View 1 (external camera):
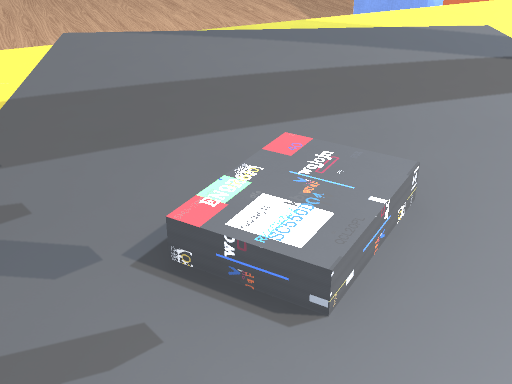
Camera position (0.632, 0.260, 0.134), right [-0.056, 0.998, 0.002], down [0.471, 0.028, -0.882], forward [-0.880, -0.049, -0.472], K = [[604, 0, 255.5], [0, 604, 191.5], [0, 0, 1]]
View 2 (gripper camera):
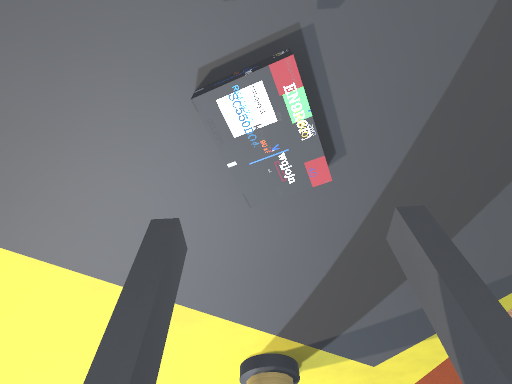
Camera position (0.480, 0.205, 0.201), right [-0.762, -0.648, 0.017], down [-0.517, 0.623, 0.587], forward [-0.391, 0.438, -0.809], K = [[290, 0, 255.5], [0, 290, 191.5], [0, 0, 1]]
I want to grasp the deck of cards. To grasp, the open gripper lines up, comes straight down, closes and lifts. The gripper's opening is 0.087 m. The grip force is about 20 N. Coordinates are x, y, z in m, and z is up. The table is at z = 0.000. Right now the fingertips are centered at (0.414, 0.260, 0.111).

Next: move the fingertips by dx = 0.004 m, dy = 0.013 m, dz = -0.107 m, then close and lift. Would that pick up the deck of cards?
No.

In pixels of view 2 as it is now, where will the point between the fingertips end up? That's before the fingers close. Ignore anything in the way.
(255, 135)

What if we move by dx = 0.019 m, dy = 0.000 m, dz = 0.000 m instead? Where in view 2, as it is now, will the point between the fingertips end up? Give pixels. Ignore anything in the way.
(250, 204)

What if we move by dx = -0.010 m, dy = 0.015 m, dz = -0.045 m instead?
(273, 197)
